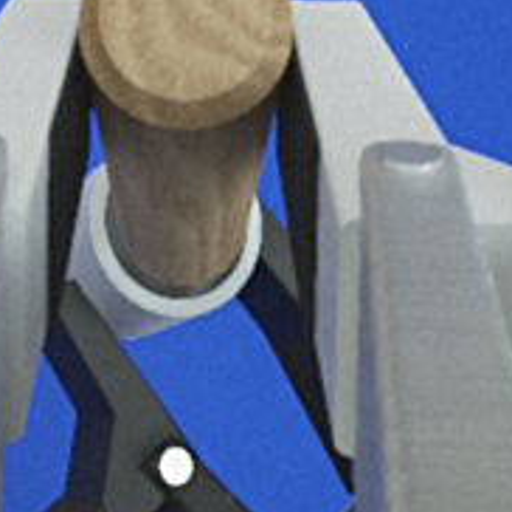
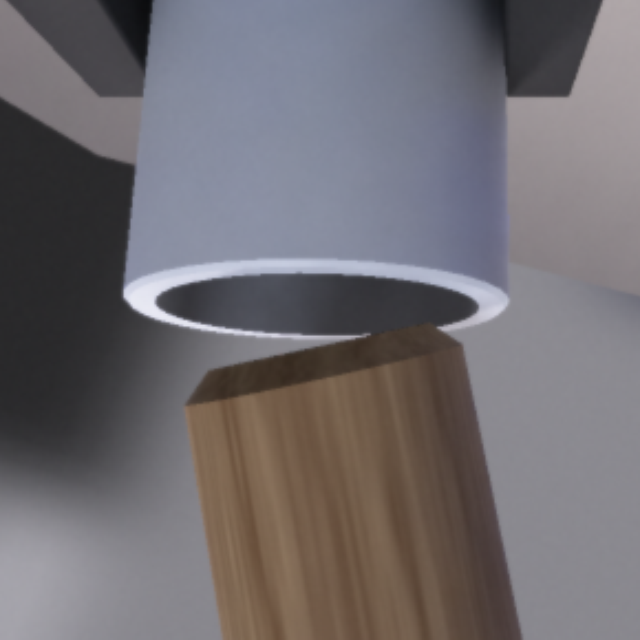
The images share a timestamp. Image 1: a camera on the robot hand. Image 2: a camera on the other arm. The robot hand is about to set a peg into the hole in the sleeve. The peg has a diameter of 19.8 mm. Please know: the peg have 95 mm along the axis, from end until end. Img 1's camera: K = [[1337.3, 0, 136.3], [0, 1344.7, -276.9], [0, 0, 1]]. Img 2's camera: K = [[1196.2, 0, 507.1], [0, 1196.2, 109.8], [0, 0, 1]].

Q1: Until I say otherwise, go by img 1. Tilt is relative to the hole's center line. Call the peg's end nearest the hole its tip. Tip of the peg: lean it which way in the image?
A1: Left
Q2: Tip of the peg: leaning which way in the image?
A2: Right
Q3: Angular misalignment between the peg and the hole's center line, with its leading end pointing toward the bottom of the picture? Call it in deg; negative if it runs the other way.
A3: 1
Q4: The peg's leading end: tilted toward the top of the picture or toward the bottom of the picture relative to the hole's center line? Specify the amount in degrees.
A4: 1° down
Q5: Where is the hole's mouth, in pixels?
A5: (177, 218)
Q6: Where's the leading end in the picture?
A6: (182, 218)
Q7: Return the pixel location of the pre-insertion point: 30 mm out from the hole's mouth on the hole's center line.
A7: (238, 180)
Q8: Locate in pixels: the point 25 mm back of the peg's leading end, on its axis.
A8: (182, 182)
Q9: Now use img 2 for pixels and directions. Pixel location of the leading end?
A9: (320, 345)
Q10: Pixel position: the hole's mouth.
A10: (319, 308)
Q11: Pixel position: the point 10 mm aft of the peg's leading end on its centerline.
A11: (347, 488)
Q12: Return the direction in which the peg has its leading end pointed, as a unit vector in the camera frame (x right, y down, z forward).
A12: [-0.21, -0.97, 0.16]
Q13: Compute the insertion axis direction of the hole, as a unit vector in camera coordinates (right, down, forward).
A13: [-0.01, -0.94, 0.35]
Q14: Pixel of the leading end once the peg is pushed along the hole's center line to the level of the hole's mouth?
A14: (322, 307)
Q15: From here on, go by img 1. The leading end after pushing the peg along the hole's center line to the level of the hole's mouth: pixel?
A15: (177, 221)
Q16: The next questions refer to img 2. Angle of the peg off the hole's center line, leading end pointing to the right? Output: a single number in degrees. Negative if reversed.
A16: -13
